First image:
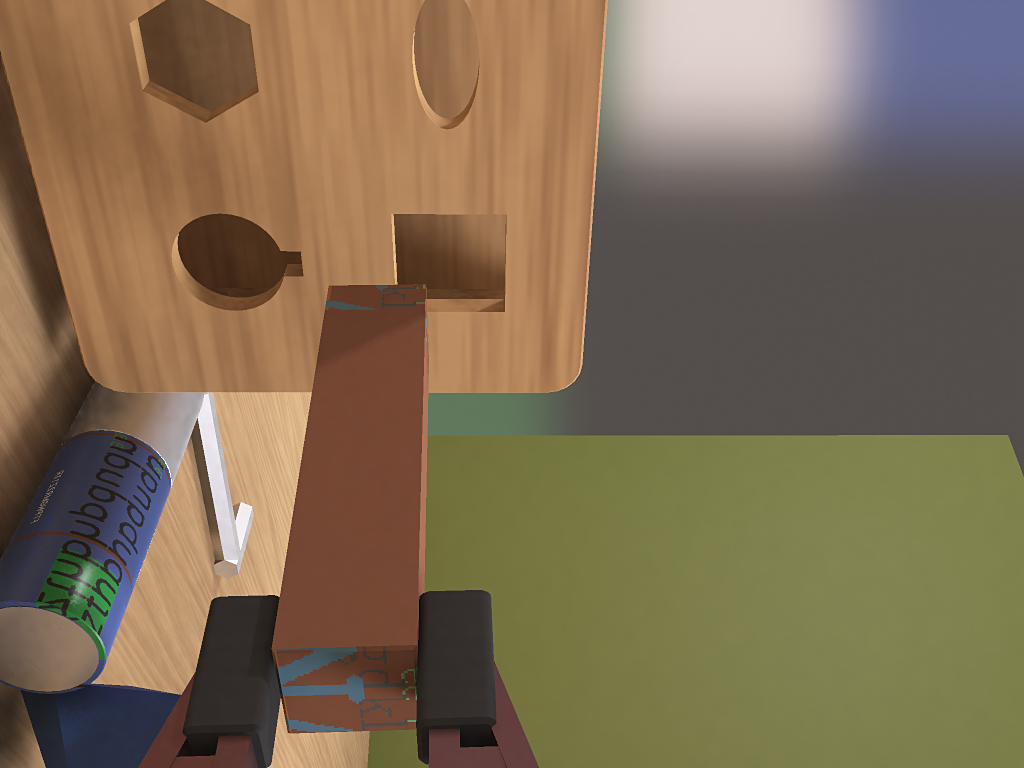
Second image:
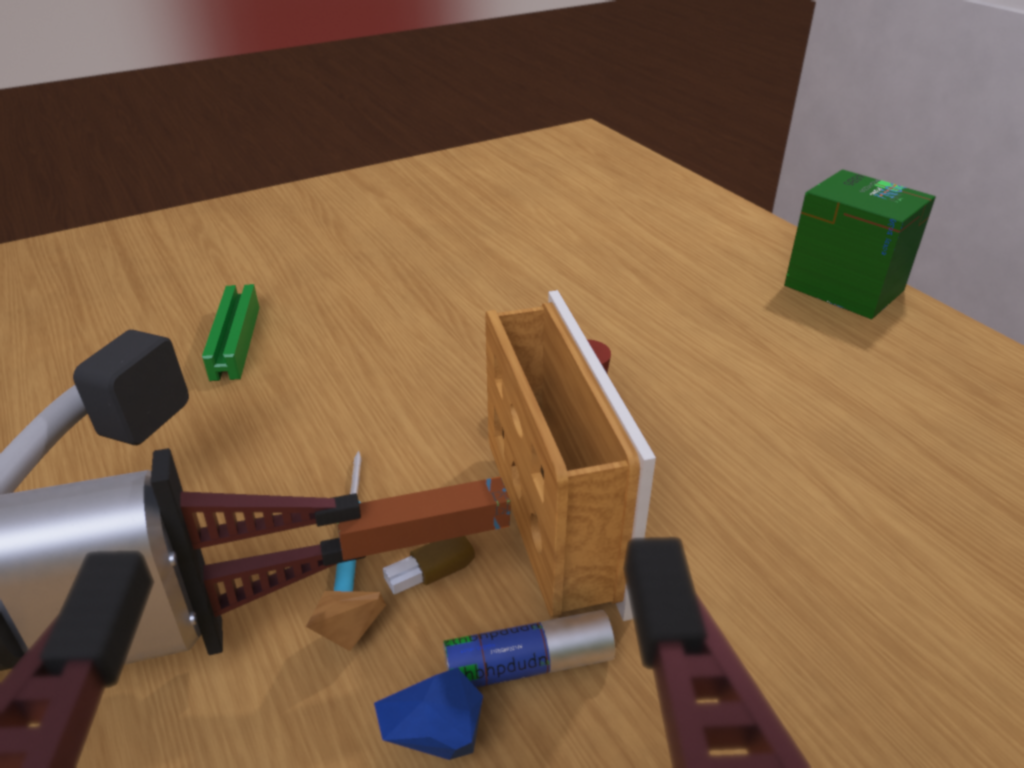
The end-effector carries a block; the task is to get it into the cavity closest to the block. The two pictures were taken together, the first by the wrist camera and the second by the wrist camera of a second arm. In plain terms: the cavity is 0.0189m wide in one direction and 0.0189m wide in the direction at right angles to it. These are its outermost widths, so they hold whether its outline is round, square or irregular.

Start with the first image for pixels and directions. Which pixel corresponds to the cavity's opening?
[449, 264]
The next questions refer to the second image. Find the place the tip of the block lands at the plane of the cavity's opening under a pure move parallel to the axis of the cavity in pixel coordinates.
[538, 495]
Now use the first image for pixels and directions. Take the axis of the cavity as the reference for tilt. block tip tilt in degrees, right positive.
-2
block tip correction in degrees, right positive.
2
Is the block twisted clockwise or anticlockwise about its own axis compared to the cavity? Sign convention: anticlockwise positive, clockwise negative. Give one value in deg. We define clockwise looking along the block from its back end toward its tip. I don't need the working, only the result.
0
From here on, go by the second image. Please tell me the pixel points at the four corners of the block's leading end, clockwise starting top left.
[500, 476], [510, 500], [510, 526], [500, 501]
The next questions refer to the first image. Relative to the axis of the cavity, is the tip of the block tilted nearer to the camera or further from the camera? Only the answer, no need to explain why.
nearer
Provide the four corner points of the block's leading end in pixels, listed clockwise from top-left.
[328, 284], [426, 283], [429, 360], [336, 361]
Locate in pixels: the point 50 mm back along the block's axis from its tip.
[360, 559]
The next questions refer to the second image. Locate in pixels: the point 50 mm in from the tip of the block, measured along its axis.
[386, 524]
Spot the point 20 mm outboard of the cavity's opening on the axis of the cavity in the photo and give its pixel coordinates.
[490, 481]
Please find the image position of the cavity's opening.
[537, 472]
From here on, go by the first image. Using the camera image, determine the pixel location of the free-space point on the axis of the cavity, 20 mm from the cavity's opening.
[446, 329]
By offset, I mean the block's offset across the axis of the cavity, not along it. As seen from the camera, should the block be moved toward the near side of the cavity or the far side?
near
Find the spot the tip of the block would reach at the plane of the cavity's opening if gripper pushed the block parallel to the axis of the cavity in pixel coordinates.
[387, 277]
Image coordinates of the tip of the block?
[380, 323]
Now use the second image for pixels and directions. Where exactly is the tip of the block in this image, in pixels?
[505, 501]
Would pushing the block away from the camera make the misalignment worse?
Yes
